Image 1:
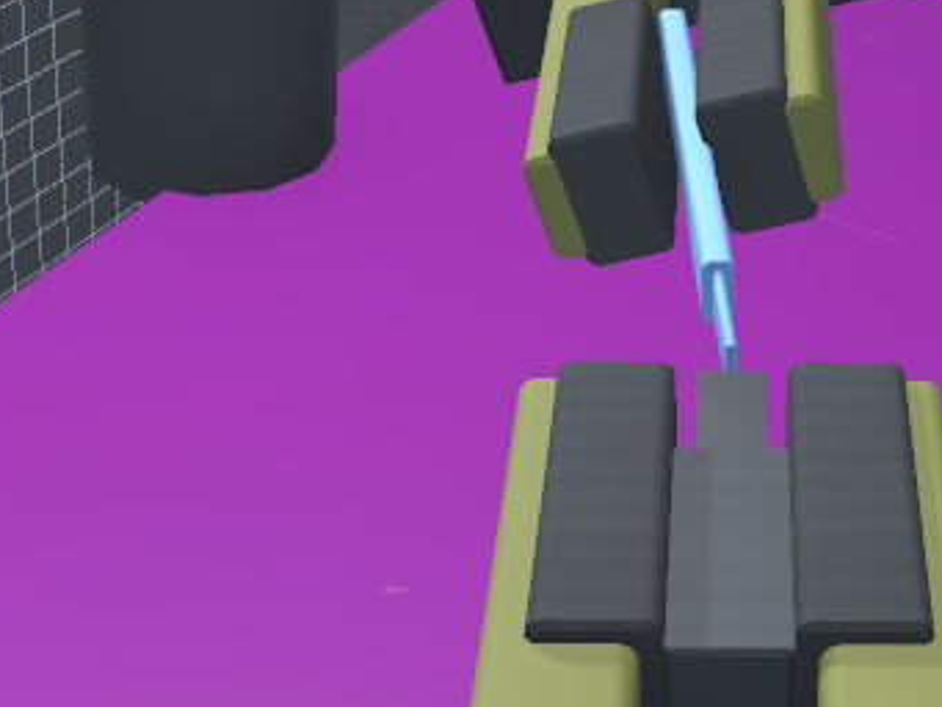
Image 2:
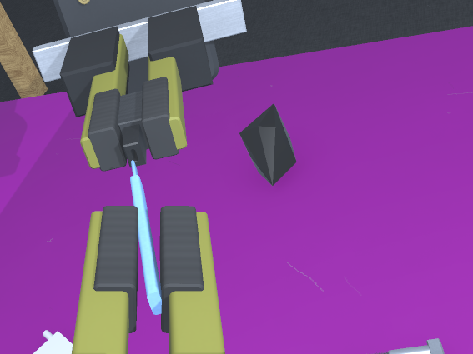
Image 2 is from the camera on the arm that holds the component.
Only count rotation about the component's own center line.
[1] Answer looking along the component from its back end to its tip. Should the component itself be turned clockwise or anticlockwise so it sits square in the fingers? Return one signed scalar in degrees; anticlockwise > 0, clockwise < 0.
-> -16

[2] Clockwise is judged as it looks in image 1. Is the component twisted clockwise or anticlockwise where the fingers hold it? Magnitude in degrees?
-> clockwise, 16°

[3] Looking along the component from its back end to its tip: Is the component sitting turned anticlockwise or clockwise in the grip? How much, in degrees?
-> anticlockwise, 16°

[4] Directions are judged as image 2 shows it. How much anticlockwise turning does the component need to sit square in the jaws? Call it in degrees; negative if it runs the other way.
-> -16

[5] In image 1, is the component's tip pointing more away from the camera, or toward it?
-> toward
